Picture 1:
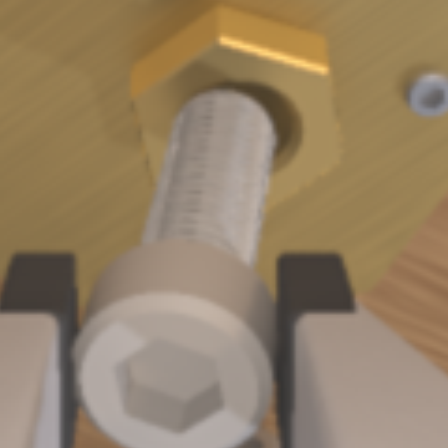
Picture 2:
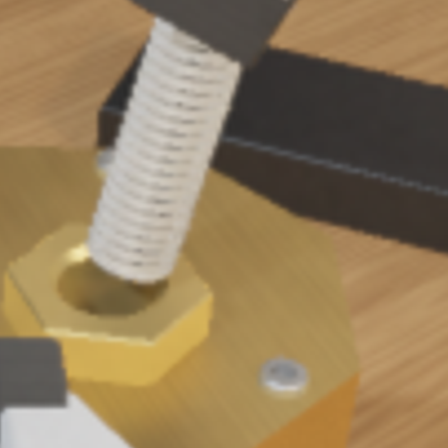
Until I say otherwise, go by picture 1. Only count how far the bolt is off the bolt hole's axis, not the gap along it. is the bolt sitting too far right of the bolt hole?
no
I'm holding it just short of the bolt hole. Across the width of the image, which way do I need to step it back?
To the right.
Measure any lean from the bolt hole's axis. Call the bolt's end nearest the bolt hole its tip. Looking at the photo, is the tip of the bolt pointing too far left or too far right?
It's pointing too far right.
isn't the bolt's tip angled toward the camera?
no
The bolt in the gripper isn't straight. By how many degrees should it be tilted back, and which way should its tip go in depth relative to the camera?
10°, tip toward the camera
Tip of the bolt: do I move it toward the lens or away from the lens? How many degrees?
Toward the lens, 10°
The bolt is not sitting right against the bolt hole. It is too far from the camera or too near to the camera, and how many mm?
Too near to the camera, by 2.1 mm.
